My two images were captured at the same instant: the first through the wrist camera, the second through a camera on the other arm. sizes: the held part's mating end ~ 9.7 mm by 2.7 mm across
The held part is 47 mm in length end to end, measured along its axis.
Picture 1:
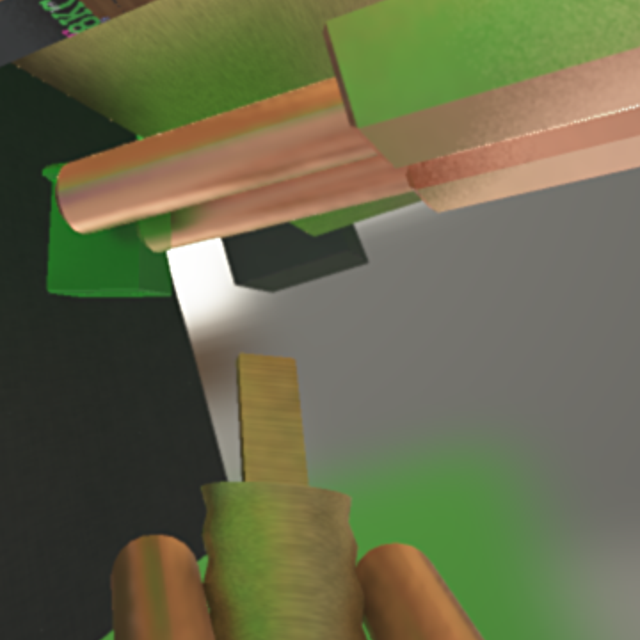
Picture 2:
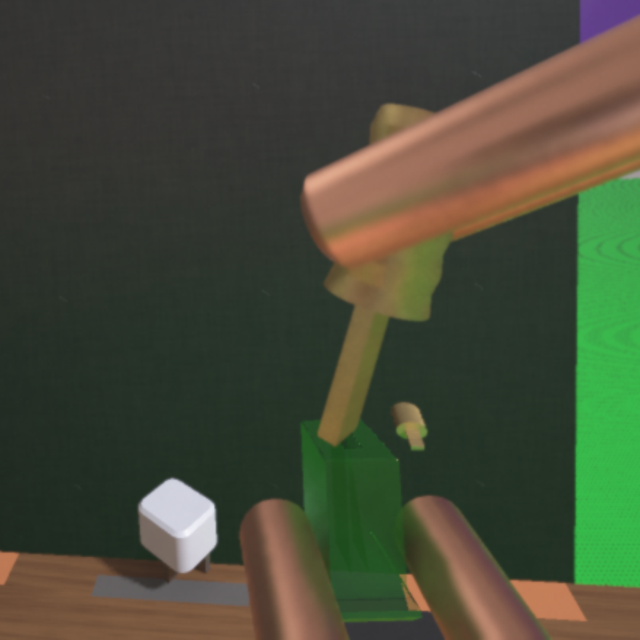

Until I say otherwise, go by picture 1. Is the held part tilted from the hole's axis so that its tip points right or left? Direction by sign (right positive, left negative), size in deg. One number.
1

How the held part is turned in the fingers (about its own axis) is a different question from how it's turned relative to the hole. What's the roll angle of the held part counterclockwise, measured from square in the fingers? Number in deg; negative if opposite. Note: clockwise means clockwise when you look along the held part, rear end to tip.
0
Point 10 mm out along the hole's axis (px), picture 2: (342, 380)
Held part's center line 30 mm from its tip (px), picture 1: (281, 574)

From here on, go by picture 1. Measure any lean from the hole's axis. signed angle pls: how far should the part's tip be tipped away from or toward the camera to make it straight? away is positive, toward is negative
-19°
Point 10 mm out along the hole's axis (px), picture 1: (107, 352)
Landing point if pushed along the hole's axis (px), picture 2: (341, 509)

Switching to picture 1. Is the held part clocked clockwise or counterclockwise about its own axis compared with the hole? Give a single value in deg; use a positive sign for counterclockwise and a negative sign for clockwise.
-34

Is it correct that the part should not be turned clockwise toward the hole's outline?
Yes

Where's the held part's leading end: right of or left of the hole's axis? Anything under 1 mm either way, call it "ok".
Right

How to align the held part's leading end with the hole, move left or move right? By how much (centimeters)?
Left, 2.7 cm
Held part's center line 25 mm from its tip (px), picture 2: (386, 265)
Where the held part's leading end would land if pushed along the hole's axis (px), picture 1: (261, 295)
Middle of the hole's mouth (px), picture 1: (109, 294)
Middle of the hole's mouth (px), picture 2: (345, 437)
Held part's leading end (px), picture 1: (265, 358)

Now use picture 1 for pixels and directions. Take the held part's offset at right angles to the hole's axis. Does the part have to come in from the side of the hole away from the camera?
No

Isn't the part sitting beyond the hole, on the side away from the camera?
No
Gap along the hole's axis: 1.0 cm
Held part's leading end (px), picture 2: (337, 432)

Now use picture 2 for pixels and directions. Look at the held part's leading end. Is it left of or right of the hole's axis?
Left

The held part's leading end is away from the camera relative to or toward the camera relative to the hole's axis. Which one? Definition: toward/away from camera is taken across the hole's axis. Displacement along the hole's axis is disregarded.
Toward

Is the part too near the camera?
Yes
